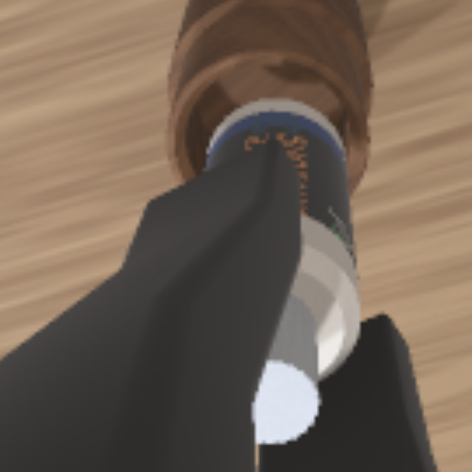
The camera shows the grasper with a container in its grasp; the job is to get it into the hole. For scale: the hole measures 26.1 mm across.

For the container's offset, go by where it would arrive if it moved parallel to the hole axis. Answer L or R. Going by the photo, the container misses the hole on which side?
R
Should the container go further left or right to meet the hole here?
left
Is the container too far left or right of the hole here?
right
